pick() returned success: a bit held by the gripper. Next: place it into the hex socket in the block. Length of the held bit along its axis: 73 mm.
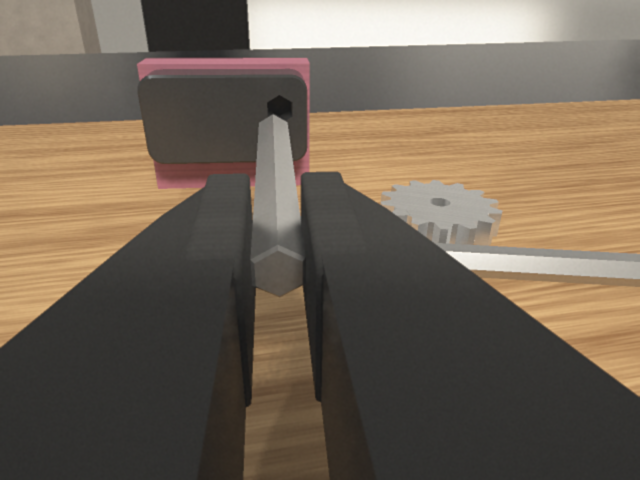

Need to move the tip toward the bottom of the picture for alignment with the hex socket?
Yes

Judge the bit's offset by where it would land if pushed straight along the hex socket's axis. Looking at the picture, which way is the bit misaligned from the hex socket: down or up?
Up

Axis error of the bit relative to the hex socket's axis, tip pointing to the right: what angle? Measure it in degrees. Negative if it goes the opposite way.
0.0

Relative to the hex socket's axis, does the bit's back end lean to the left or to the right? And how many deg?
0.0°

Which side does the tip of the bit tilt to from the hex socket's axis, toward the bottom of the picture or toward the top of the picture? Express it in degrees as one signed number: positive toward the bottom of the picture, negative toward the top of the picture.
0.0

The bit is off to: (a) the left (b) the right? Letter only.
a

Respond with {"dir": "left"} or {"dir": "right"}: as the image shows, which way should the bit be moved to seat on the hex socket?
{"dir": "right"}

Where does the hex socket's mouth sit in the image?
x=279, y=109

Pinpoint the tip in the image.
x=273, y=130

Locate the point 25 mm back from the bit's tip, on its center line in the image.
x=274, y=160

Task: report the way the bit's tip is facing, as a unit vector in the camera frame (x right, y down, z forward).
[-0.10, -0.48, 0.87]

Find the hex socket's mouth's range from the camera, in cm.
16.5 cm

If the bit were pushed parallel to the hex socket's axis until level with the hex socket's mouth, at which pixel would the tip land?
x=272, y=103

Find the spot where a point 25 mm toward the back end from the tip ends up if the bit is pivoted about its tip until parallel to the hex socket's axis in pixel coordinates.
x=274, y=160
